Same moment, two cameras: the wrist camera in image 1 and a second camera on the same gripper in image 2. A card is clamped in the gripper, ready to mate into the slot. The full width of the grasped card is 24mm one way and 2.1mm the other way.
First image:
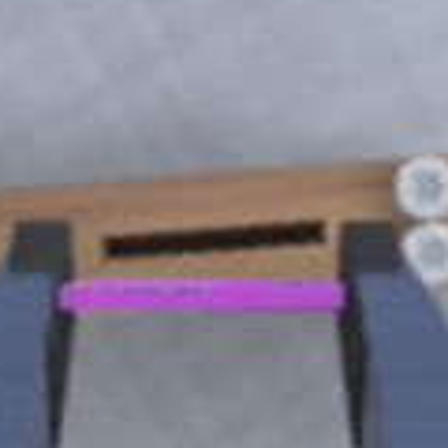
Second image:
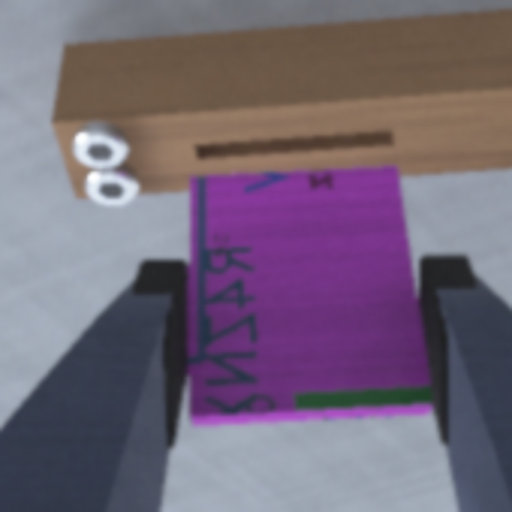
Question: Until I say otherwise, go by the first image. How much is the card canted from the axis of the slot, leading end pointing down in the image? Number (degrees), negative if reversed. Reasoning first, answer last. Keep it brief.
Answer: Leading end at (214, 289)
30 mm back along its center line: (201, 297)
If it were straight, that would be at (216, 286)
The difference has a component of 11.4 px down in the image
At about 11.7 px/mm, that's 11.4 / 11.7 = 1.0 mm
Its rear end leans asin(1.0 / 30) = 2° that way, so its leading end points up in the image
Answer: -2
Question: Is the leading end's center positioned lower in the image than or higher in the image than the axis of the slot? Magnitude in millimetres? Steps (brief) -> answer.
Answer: Leading end at (214, 289), slot at (213, 240)
Gap along the axis ≈ 9.8 mm
Pushed straight in, it lands at (213, 290)
Its miss has a component of 50.3 px down in the image
Scale that way ≈ 9.09 px/mm
Offset = 50.3 / 9.09 = 5.5 mm
Answer: 5.5 mm lower
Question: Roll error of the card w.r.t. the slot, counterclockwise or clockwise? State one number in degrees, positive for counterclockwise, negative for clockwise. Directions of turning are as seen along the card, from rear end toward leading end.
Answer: -4
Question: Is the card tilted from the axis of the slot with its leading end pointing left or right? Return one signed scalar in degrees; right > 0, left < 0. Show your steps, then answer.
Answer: Leading end at (214, 289)
30 mm back along its center line: (201, 297)
If it were straight, that would be at (216, 286)
The difference has a component of 14.5 px left
At about 11.7 px/mm, that's 14.5 / 11.7 = 1.2 mm
Its rear end leans asin(1.2 / 30) = 2° that way, so its leading end points right
Answer: 2
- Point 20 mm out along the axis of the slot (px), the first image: (214, 231)
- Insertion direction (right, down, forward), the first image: [0.00, 0.01, 1.00]
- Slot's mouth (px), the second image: (294, 145)
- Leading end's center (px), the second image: (293, 175)
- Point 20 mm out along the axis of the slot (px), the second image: (296, 276)
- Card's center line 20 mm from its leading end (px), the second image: (303, 316)
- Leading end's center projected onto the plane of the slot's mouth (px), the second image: (292, 114)
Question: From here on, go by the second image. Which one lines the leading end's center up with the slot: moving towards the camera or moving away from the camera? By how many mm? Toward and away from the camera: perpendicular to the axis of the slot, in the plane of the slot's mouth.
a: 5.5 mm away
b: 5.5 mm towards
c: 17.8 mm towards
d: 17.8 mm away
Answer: a
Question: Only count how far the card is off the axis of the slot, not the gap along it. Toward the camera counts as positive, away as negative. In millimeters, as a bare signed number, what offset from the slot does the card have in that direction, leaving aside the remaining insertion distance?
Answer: 5.5
